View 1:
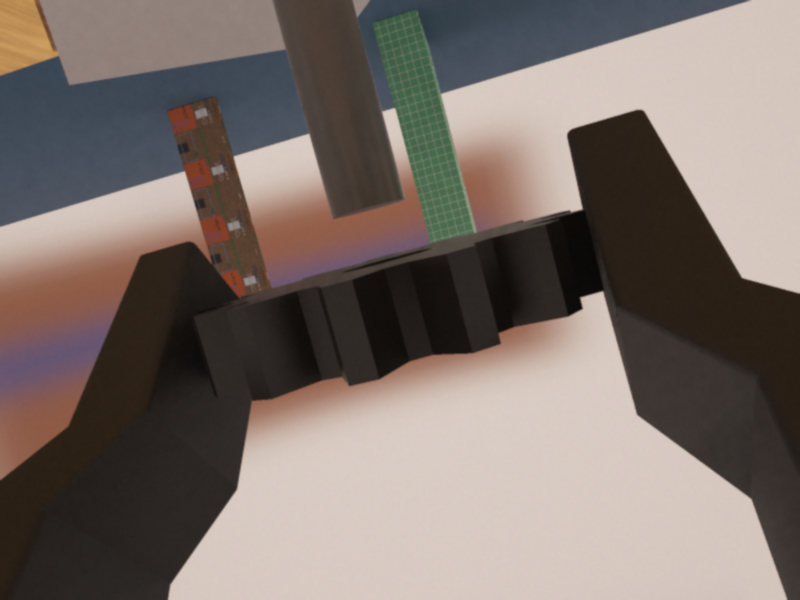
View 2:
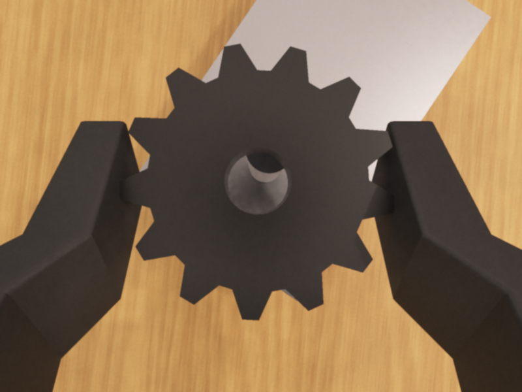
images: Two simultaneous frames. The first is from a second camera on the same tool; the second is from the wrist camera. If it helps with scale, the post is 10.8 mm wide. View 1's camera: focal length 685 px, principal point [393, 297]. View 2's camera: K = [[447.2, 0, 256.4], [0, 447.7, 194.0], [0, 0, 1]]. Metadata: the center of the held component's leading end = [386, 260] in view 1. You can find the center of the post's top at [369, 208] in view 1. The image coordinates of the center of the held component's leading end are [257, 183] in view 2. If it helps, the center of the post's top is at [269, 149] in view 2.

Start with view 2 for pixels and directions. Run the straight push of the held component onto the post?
Not yet. Move the held component 2.6 mm right and 7.9 mm up in the image. Then slide it straight on.
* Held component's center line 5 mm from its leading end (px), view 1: [396, 296]
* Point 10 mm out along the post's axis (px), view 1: [387, 276]
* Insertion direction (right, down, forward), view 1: [-0.26, -0.96, -0.09]
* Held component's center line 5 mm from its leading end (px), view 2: [257, 182]
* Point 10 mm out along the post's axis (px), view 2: [270, 143]
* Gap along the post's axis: 7.5 mm
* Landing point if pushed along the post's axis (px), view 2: [257, 184]
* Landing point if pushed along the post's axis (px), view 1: [371, 205]
